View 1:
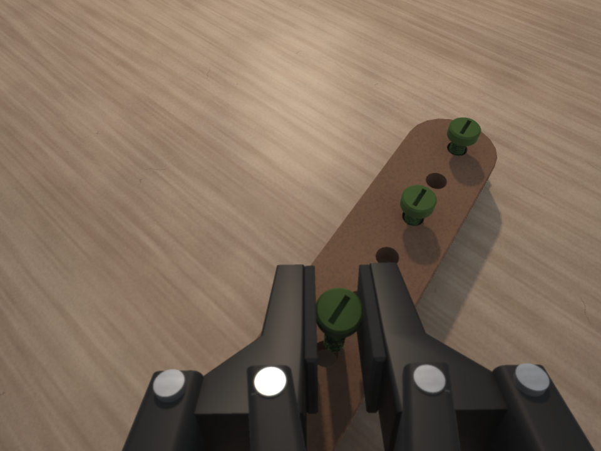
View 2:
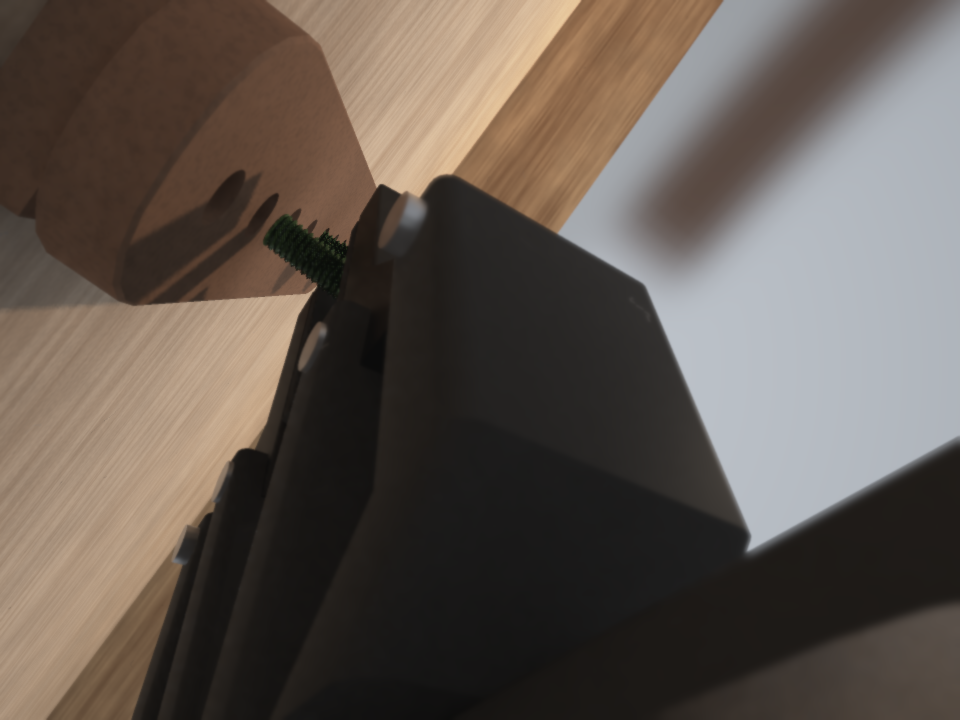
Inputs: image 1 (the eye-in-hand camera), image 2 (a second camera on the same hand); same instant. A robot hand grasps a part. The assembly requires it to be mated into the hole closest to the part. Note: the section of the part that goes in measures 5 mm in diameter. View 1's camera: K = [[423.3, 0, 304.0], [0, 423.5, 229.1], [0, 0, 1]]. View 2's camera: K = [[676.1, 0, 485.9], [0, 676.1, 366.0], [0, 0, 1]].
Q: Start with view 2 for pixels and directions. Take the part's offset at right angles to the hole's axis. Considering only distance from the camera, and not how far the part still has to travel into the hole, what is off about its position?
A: It is too far from the camera
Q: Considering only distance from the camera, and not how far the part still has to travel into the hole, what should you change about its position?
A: Move it closer to the camera
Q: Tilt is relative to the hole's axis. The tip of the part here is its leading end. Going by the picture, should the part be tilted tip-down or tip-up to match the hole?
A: tip-down
